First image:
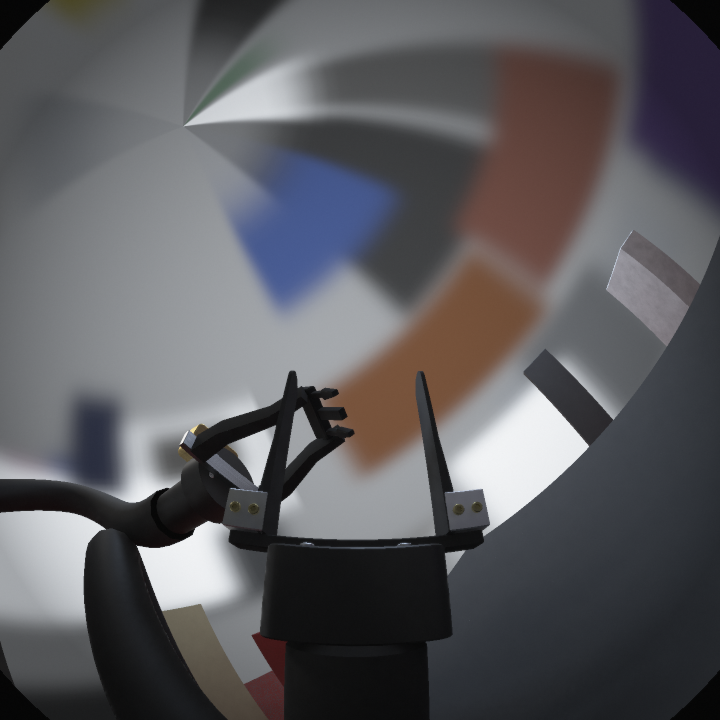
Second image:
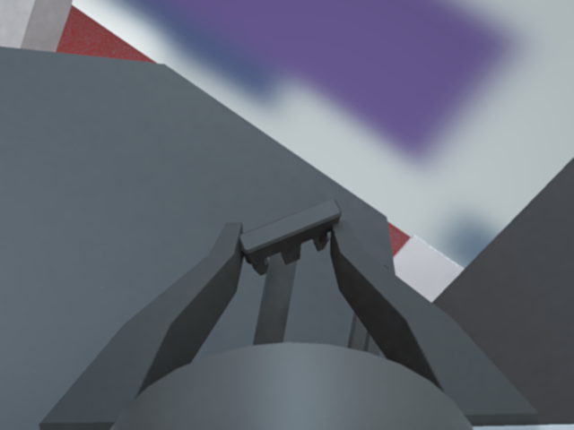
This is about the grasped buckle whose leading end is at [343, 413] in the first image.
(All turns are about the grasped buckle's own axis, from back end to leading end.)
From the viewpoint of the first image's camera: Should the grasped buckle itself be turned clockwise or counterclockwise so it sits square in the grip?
counterclockwise
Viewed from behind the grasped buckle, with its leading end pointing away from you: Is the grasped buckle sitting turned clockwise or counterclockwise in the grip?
counterclockwise
